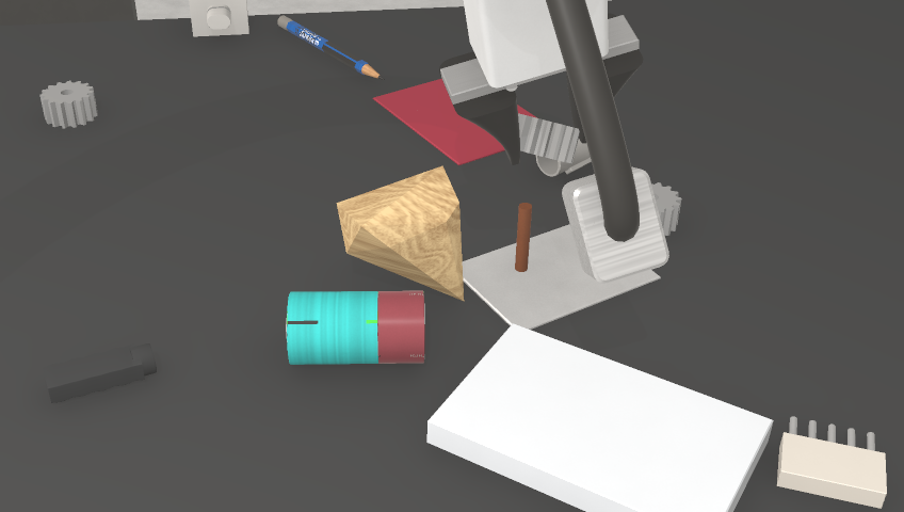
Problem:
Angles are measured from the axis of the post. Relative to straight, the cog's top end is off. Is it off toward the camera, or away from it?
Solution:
away
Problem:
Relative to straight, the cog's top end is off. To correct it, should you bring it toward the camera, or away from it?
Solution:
toward
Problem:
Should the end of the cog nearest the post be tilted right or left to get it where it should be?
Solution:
right
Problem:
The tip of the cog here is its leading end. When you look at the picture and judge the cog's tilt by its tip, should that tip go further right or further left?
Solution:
The tip should go further right.
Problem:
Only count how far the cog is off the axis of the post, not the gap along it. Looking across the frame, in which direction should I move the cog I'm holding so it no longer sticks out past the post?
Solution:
To the left.
